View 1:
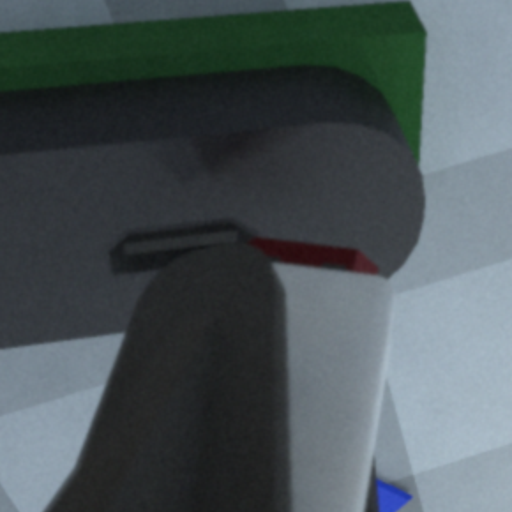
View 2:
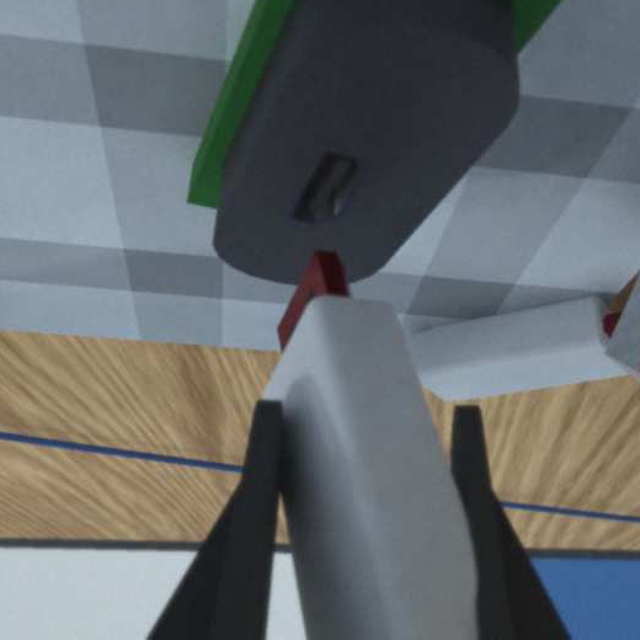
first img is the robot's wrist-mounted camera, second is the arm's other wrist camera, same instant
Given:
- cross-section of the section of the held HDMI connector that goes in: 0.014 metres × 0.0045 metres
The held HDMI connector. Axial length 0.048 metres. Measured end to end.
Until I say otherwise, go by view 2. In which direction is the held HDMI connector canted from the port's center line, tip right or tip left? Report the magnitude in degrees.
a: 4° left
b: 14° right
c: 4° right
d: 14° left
d
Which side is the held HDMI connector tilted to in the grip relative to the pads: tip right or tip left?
left
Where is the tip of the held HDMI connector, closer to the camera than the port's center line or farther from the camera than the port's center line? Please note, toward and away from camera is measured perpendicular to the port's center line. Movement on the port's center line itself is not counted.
farther
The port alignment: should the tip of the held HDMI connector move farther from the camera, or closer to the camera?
closer
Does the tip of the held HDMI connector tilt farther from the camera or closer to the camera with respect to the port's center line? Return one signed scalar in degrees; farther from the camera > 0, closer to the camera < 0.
17
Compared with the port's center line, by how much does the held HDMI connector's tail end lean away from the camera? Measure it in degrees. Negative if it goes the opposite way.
-17
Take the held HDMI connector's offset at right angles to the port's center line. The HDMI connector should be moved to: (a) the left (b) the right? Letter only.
b
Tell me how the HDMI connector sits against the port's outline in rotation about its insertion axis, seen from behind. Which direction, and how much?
Clockwise, 4 degrees
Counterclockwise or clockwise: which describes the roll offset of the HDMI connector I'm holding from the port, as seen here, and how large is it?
Clockwise, 4°.
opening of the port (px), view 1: (182, 247)
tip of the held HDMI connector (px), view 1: (306, 261)
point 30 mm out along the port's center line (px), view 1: (228, 466)
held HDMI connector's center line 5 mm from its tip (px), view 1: (298, 288)
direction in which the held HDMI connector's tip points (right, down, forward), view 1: [0.06, -0.58, 0.81]
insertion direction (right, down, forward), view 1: [-0.27, -0.68, 0.68]
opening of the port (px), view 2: (328, 192)
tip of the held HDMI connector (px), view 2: (312, 290)
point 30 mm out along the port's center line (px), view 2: (313, 455)
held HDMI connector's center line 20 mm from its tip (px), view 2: (347, 431)
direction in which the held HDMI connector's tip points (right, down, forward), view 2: [-0.23, -0.66, 0.71]
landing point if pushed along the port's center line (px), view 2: (315, 239)
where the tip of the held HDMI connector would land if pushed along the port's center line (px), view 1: (292, 217)
